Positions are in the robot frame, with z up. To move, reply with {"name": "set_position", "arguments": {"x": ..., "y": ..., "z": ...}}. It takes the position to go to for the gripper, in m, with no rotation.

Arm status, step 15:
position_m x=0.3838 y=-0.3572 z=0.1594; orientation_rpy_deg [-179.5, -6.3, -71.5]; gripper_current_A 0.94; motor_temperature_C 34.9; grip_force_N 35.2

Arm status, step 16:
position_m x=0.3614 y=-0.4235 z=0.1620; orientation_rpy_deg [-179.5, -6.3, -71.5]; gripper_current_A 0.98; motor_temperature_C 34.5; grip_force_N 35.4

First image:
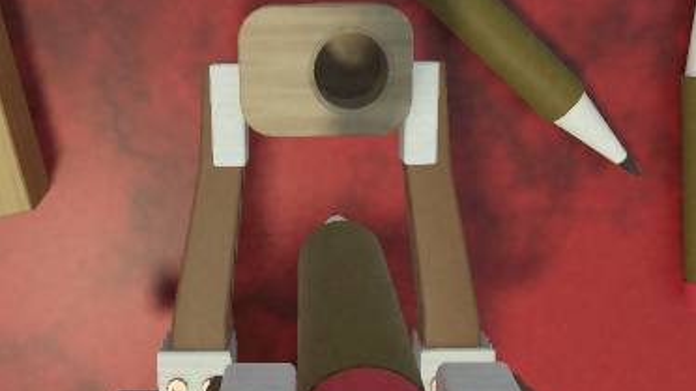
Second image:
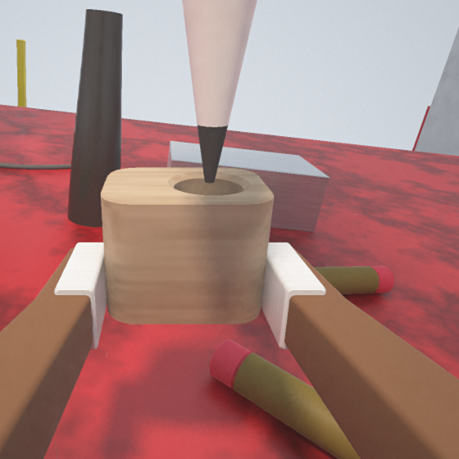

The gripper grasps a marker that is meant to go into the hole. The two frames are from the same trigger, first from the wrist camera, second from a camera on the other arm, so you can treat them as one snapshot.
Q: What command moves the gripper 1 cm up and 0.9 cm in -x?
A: {"name": "set_position", "arguments": {"x": 0.3524, "y": -0.4235, "z": 0.1720}}
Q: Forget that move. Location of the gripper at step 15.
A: x=0.3838 y=-0.3572 z=0.1594
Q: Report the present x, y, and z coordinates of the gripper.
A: x=0.3614 y=-0.4235 z=0.1620
